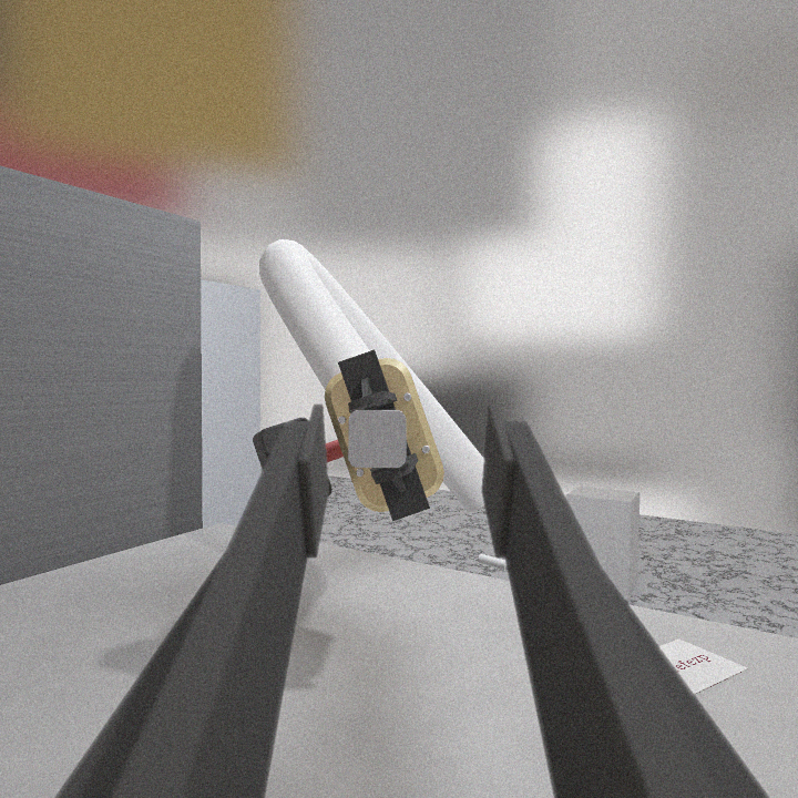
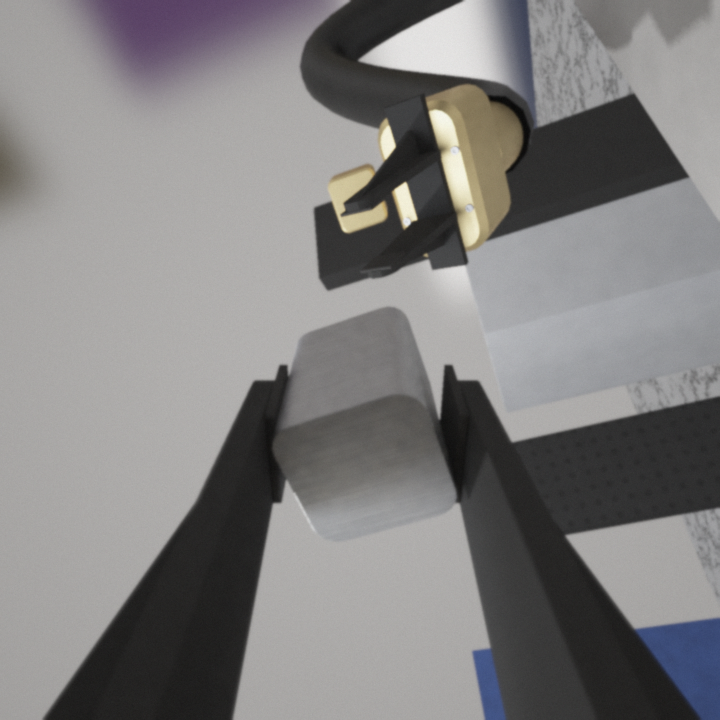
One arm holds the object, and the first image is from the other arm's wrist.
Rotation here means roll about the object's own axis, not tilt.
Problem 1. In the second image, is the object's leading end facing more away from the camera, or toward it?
Away
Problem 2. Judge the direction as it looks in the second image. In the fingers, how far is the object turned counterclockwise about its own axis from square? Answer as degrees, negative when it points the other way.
20
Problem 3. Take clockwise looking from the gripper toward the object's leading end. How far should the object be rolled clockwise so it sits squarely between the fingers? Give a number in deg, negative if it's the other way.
20
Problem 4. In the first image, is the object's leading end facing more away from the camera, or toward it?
Toward
